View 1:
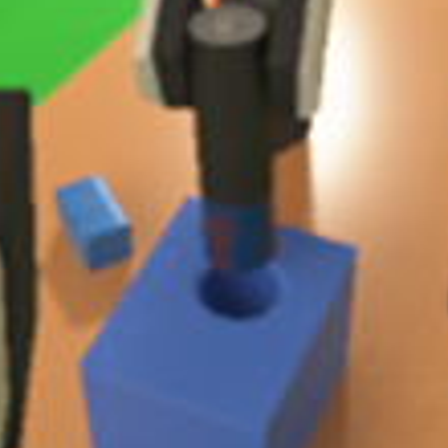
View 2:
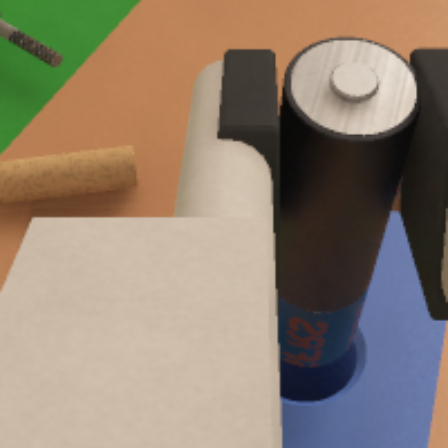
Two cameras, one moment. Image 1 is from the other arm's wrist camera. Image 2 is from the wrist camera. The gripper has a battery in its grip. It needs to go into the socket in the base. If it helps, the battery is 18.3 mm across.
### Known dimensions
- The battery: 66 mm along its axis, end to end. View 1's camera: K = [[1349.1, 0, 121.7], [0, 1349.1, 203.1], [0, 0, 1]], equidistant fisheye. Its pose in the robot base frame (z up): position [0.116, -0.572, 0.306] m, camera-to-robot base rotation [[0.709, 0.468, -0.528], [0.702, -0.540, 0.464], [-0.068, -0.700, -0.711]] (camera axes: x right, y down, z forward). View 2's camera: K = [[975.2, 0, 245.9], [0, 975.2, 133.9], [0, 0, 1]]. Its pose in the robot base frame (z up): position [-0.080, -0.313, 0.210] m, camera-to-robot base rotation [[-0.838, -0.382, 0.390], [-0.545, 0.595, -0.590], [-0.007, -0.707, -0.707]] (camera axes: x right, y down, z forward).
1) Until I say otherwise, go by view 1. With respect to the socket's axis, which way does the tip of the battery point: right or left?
right
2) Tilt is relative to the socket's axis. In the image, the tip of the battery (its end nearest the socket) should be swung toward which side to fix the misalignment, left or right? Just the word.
left
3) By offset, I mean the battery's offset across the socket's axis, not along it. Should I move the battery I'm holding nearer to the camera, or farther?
I should move it nearer.
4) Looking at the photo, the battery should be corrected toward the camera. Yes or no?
Yes
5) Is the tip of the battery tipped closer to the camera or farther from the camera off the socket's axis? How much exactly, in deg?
6.9° closer
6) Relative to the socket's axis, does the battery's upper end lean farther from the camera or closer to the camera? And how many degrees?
6.9° farther
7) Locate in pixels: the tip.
(240, 250)
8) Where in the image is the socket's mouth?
(239, 284)
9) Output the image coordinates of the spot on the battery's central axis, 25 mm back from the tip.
(235, 169)
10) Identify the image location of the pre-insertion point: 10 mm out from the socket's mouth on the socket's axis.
(239, 257)
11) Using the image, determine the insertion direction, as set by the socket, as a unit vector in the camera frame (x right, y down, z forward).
[0.07, 0.70, 0.71]
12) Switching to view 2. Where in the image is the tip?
(306, 321)
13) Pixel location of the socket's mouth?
(303, 349)
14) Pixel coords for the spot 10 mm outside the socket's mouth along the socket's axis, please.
(305, 319)
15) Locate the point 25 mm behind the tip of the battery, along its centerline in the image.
(320, 248)
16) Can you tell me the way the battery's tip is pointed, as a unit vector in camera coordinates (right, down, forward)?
[-0.05, 0.62, 0.78]
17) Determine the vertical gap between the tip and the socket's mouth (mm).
11.4
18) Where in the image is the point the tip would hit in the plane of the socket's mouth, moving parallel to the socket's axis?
(304, 355)
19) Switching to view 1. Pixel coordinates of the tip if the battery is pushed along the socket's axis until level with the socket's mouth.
(240, 280)
